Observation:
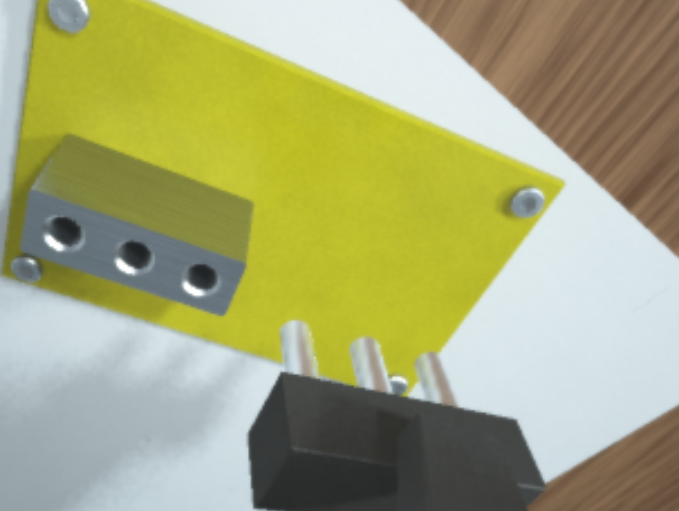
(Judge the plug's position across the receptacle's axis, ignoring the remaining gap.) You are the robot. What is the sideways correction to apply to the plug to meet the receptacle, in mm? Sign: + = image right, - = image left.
-39.4 mm
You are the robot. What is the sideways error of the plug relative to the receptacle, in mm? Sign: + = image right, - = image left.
+39.4 mm
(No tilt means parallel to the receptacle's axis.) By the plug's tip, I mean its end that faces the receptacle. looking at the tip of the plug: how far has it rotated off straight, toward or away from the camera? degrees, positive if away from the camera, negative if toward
-2°
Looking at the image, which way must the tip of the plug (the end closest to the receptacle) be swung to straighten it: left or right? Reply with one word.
right
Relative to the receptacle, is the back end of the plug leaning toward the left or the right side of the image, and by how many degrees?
Toward the right side, 8 degrees
